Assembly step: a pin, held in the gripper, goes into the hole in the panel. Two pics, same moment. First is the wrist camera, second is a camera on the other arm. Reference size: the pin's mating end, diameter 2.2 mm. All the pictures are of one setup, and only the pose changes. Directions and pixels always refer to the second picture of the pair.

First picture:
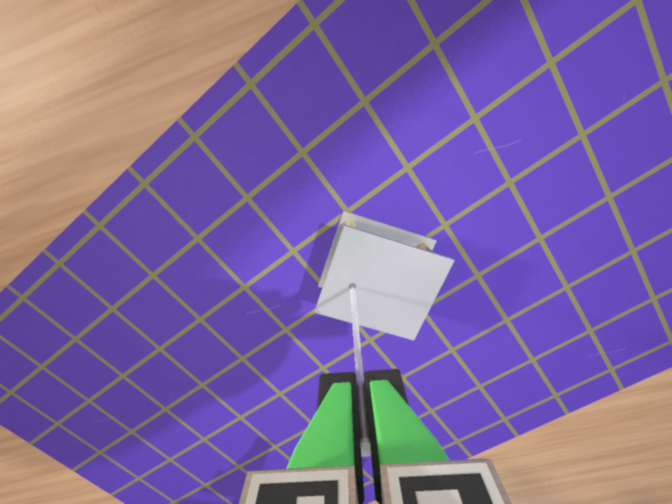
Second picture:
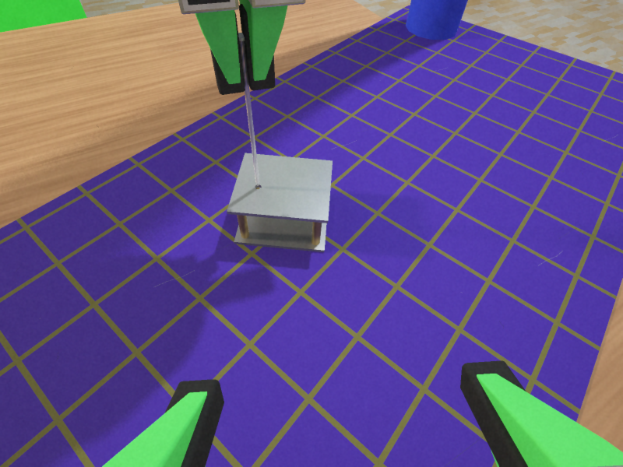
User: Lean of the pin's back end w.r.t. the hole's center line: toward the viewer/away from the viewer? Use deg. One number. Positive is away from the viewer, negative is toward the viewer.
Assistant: 0
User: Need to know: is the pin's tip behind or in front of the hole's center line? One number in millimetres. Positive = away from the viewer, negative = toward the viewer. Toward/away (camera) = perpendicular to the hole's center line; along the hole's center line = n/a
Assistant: 0.0
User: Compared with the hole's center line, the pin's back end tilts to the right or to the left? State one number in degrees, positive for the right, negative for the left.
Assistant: 0
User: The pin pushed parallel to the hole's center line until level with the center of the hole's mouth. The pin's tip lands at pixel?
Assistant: [258, 186]

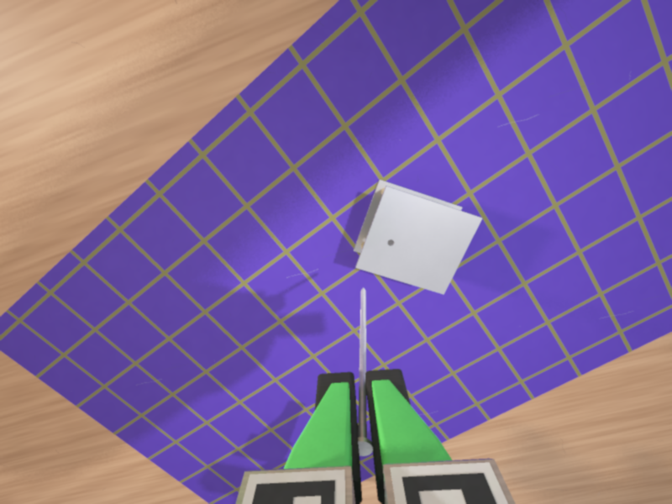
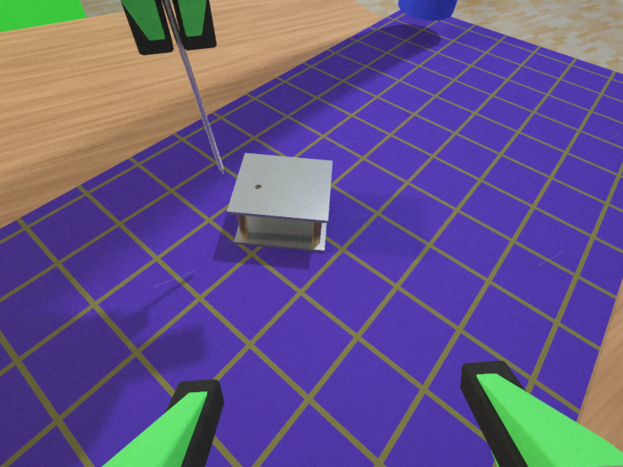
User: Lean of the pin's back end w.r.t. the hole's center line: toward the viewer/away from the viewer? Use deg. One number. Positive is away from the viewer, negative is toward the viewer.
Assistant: -1
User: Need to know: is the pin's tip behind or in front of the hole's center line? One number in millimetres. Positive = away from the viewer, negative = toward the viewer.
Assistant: -13.7
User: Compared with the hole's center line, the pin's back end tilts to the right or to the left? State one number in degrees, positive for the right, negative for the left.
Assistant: -4
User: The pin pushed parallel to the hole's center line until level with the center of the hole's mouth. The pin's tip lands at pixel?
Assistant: [231, 209]

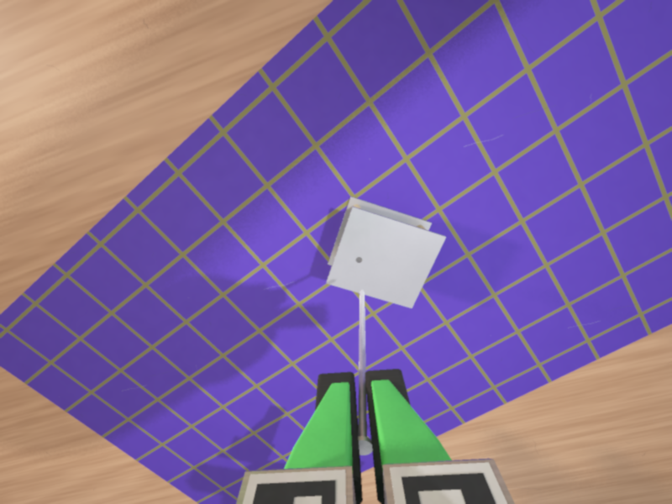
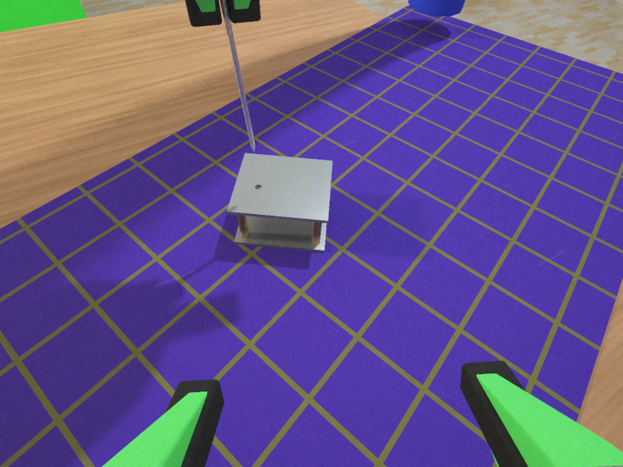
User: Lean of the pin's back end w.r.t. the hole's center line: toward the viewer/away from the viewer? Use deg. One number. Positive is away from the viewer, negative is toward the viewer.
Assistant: +1
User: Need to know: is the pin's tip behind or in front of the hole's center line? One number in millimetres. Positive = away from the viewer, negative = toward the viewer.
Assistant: -3.4
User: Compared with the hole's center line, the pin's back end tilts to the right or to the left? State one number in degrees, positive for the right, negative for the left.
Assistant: -4
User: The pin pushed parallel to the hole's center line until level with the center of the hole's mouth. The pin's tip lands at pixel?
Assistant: [258, 191]

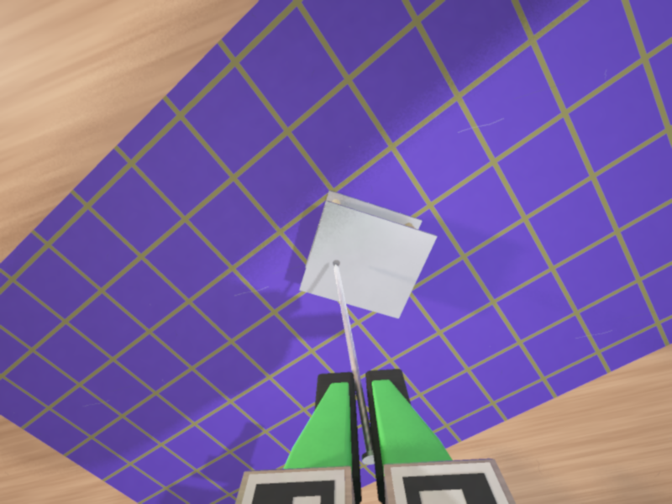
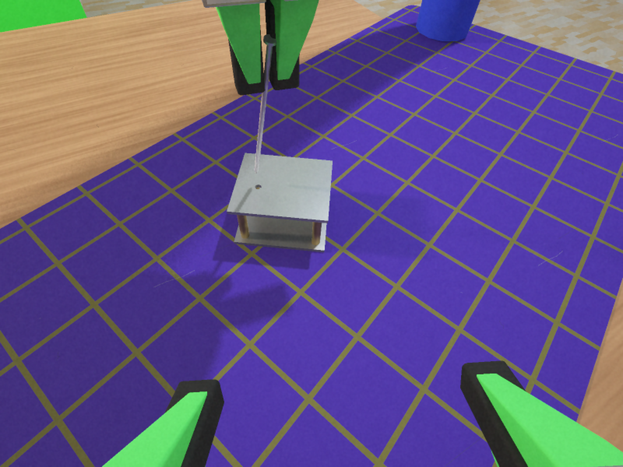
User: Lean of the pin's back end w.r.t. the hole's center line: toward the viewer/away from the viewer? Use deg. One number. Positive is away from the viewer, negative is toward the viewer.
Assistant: -12
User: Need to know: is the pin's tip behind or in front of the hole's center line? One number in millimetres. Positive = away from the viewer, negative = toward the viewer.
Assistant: +2.5
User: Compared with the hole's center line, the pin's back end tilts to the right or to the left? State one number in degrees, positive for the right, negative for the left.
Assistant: +8
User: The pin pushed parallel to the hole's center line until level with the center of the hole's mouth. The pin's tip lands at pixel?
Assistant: [257, 183]
